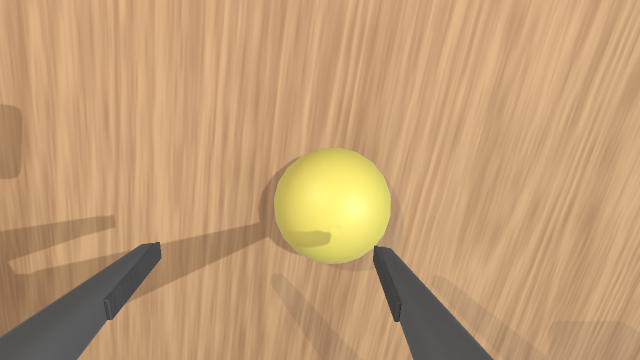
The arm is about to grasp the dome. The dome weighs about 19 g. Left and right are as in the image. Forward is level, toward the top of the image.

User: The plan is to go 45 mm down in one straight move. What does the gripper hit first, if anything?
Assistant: The dome
